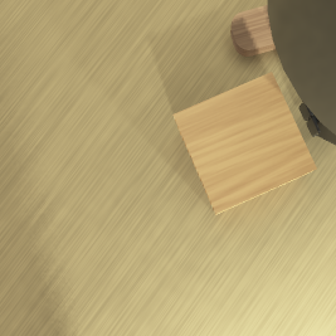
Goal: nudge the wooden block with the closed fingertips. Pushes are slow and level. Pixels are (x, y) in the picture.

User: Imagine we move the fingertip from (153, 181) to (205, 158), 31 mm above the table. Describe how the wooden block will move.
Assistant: It slides along with almost no turn.

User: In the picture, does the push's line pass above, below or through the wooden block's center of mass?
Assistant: Through it

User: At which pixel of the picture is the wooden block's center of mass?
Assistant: (241, 147)

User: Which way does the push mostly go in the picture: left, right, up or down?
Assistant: right
